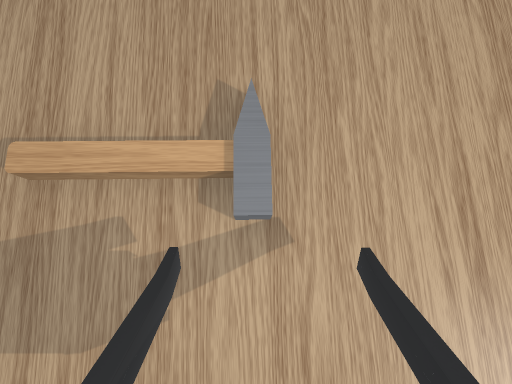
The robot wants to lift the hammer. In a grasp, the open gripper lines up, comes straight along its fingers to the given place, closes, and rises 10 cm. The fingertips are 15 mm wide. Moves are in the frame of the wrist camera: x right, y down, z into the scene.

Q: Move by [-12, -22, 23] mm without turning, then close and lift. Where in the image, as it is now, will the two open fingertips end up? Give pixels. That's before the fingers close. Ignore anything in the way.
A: [169, 214] and [326, 214]

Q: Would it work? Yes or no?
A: Yes

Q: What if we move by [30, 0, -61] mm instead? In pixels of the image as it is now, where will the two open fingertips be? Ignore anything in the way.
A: [221, 298] and [508, 298]

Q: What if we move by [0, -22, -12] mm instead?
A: [174, 219] and [368, 220]
